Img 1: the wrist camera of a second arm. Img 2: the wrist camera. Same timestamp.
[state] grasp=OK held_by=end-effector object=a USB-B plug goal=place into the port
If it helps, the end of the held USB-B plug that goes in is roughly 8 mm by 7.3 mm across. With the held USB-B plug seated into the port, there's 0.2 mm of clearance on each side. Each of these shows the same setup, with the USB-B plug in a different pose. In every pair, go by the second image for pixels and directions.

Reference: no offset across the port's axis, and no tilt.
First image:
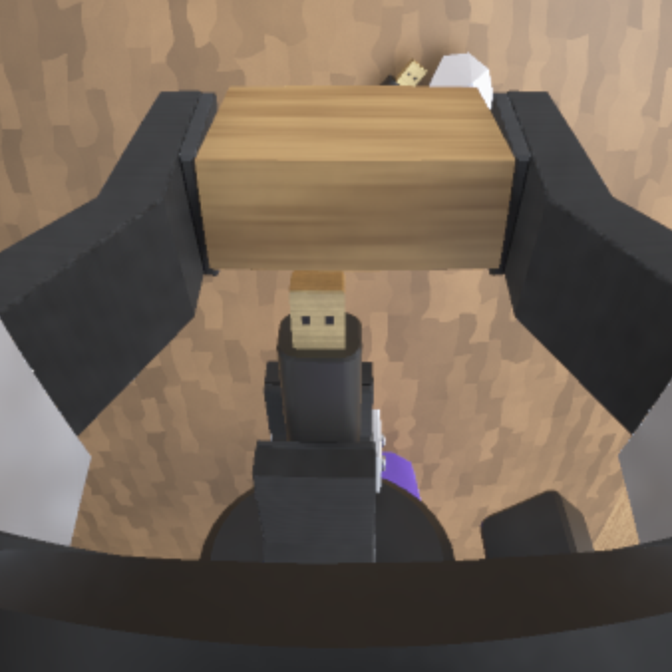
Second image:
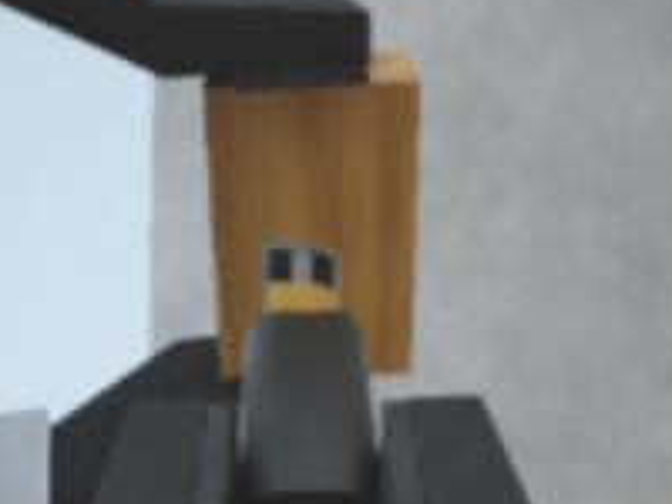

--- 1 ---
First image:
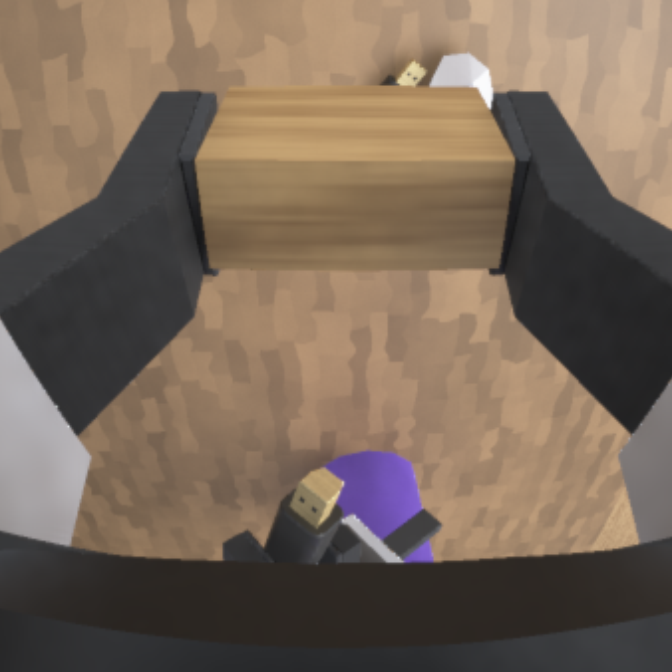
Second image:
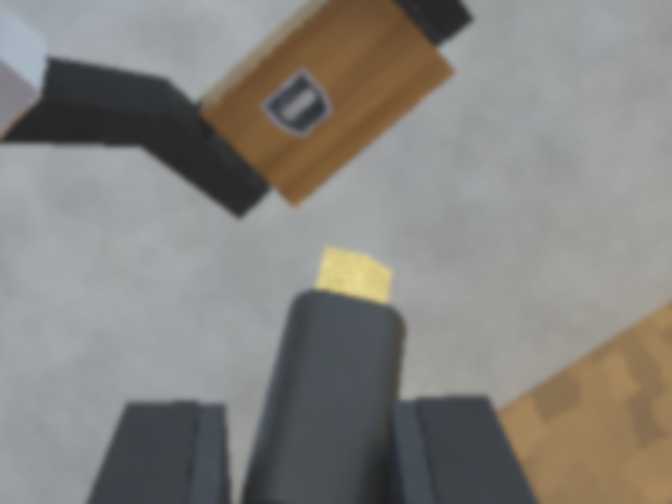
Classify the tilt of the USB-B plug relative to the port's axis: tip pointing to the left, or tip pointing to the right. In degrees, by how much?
Right, 11°
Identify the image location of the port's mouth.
(299,106)

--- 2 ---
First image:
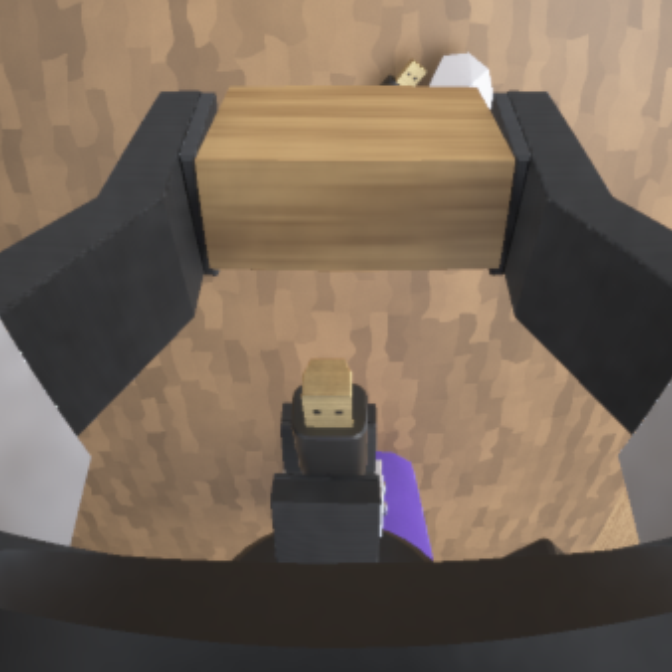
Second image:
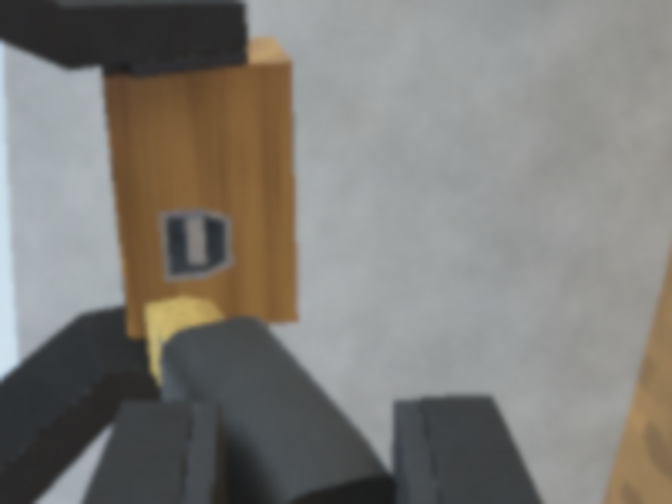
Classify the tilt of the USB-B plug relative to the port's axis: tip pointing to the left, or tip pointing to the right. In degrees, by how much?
Left, 13°
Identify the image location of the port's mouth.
(197,244)

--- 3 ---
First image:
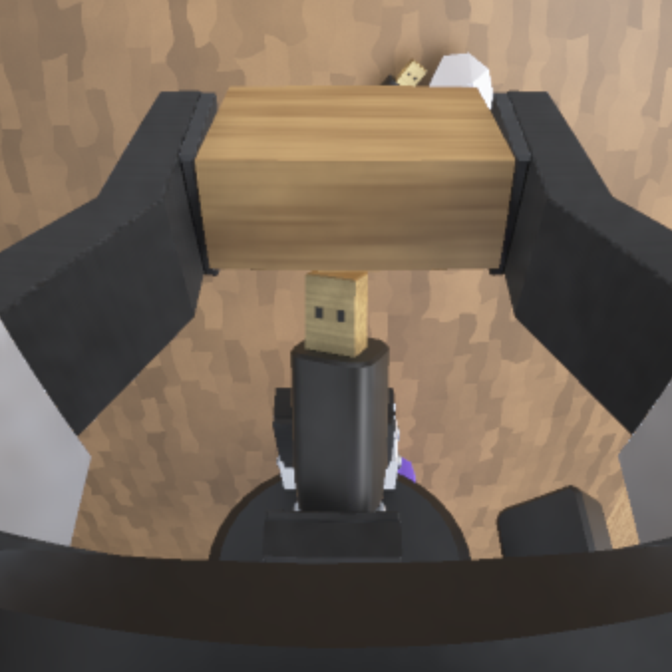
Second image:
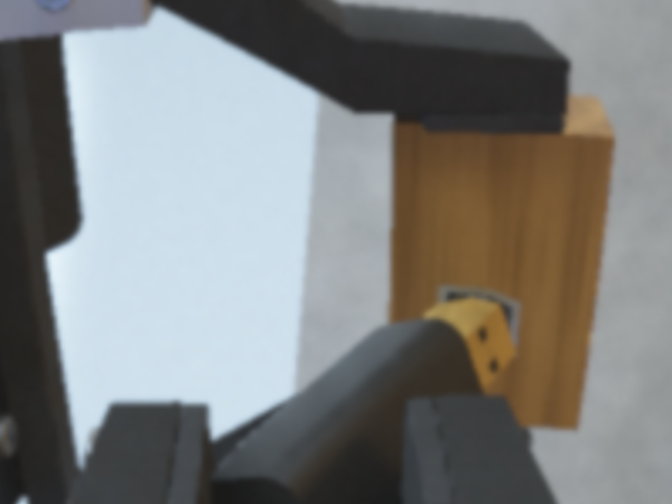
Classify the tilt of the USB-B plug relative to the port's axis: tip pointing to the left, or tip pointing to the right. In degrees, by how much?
Right, 24°
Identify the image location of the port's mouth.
(477,327)

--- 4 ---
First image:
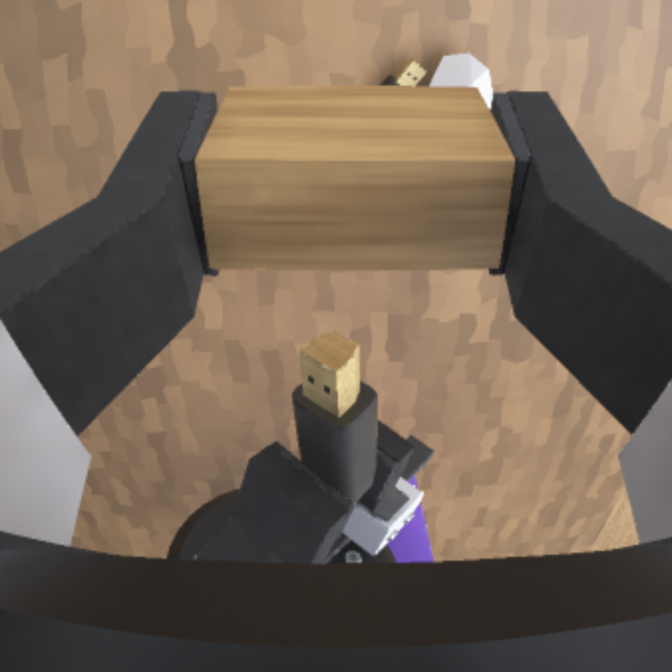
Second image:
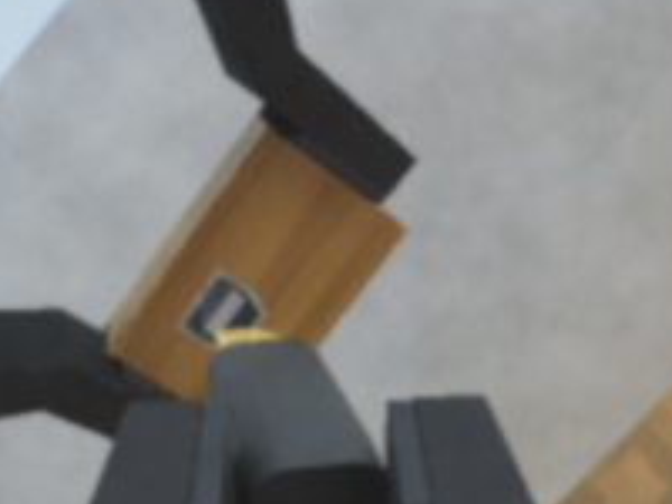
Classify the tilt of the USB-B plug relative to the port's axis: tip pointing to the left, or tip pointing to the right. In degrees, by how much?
Left, 2°
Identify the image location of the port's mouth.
(225,315)
